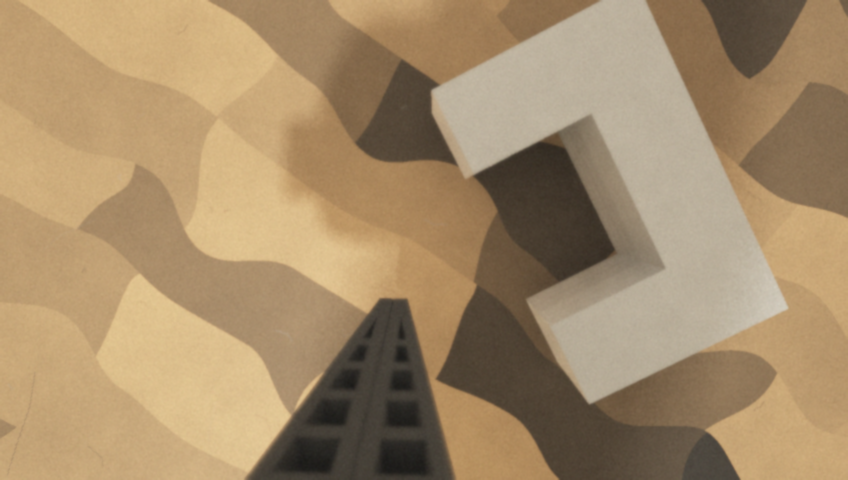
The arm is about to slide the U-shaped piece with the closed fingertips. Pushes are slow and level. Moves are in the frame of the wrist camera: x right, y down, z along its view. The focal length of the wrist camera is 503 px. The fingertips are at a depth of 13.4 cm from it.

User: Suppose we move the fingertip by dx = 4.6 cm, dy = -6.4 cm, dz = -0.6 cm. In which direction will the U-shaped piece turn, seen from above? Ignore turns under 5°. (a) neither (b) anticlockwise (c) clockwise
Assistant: c

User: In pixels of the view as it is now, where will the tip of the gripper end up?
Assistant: (573, 65)

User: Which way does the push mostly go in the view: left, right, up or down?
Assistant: up

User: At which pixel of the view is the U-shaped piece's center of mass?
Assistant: (605, 192)

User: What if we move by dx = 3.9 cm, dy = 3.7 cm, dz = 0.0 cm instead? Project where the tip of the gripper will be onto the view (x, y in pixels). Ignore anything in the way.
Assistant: (538, 453)
